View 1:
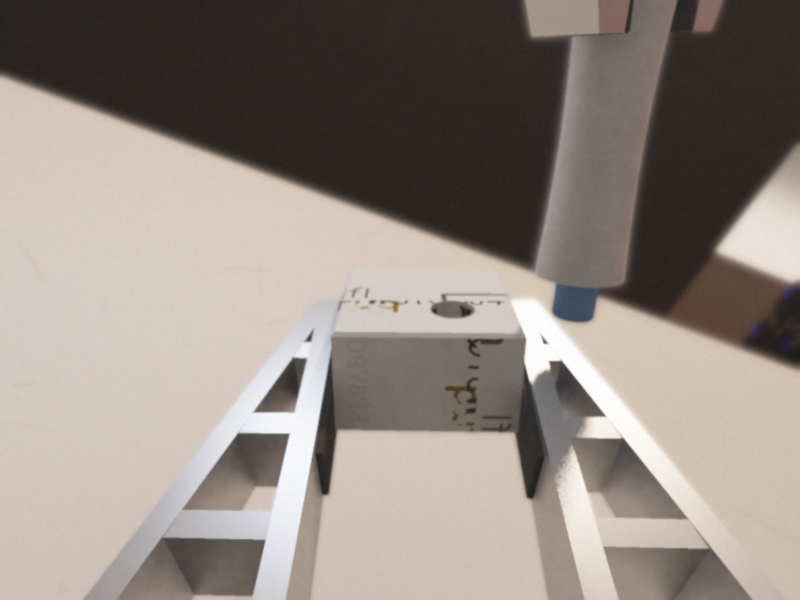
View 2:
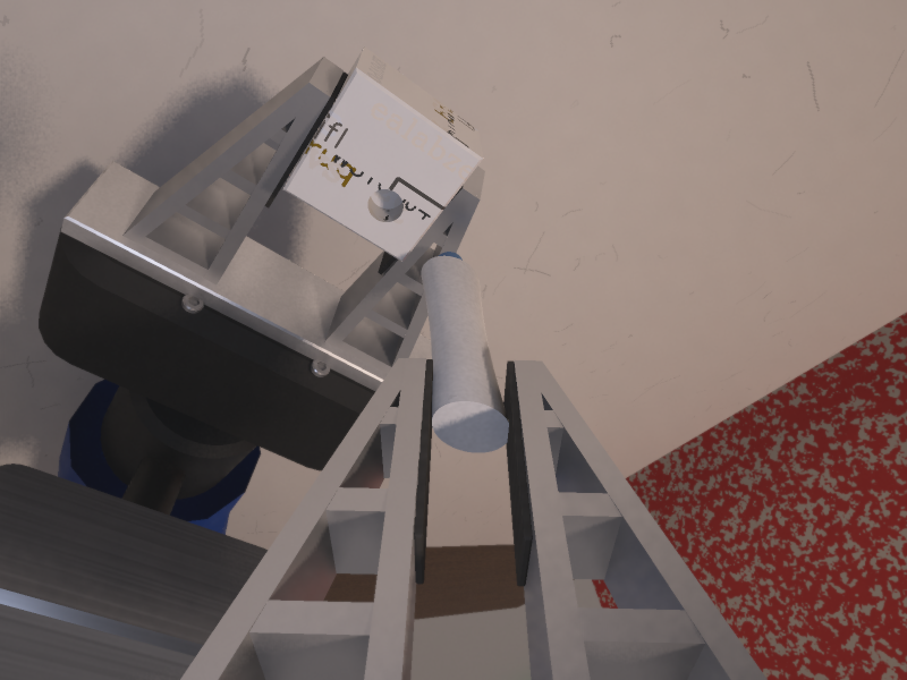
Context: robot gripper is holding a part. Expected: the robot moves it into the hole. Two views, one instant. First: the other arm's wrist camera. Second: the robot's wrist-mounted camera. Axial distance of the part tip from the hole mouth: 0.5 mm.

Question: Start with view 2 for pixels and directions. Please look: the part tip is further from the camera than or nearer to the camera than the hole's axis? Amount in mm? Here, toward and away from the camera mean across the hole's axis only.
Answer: 12 mm further

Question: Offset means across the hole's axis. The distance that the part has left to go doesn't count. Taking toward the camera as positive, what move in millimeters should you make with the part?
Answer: 12 mm

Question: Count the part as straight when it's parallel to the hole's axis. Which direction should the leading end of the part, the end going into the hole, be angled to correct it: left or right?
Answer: right

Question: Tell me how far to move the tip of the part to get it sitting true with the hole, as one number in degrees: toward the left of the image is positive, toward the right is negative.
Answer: -3°

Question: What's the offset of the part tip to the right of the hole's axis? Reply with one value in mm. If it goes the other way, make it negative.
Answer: 13

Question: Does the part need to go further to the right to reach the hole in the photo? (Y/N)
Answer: N

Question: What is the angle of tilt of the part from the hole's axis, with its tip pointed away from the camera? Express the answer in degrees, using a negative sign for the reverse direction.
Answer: 0
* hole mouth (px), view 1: [452, 309]
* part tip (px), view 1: [572, 315]
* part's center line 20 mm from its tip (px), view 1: [596, 174]
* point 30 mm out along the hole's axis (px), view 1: [461, 96]
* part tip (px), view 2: [448, 264]
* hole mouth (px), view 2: [385, 206]
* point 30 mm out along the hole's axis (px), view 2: [373, 291]
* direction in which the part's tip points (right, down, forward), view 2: [-0.07, -0.60, 0.80]
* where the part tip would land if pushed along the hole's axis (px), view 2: [448, 262]
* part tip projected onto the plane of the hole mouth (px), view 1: [571, 318]
